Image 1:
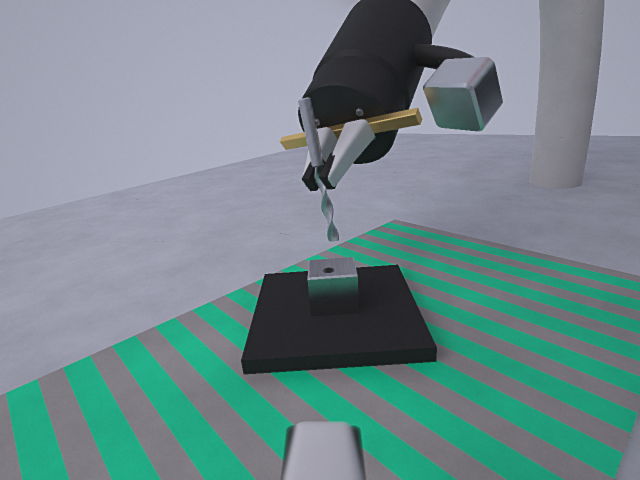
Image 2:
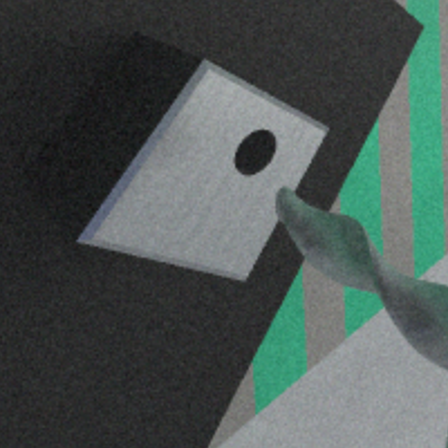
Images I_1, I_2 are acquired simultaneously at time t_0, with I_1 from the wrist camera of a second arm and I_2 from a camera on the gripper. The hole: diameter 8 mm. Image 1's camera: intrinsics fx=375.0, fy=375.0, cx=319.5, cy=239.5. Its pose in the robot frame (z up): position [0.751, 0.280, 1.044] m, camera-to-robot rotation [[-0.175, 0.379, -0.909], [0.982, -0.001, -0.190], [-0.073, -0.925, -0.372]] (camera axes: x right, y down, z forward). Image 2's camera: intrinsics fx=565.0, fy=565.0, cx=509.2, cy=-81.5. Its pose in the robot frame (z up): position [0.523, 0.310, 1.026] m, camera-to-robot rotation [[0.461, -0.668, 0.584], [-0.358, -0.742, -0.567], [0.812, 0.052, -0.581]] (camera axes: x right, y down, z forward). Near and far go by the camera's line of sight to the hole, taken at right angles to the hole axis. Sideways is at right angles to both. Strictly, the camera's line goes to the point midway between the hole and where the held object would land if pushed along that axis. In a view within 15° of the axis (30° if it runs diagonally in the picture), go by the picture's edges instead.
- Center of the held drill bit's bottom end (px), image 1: (334, 240)
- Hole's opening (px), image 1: (328, 270)
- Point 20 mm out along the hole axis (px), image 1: (326, 242)
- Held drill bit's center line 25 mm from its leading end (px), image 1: (326, 203)
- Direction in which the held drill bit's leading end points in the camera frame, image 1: [0.21, 0.94, 0.28]
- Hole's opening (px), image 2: (256, 152)
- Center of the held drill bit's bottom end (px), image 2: (286, 205)
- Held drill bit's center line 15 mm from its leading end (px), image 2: (354, 257)
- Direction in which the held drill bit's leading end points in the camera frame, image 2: [-0.83, -0.20, 0.52]
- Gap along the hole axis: 19.3 mm
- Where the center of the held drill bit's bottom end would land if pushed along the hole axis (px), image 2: (220, 166)
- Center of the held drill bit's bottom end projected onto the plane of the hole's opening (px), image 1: (335, 267)
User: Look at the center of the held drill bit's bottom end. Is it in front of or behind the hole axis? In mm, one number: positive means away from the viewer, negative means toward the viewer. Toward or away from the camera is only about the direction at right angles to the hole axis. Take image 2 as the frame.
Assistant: -4.7
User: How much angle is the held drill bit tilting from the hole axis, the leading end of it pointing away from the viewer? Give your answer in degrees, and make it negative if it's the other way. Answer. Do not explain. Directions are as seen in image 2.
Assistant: -8
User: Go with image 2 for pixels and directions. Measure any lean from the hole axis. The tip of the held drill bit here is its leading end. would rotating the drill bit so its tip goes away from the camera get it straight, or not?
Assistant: yes
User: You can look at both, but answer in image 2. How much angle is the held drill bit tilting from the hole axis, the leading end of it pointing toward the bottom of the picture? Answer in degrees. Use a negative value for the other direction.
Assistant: -4
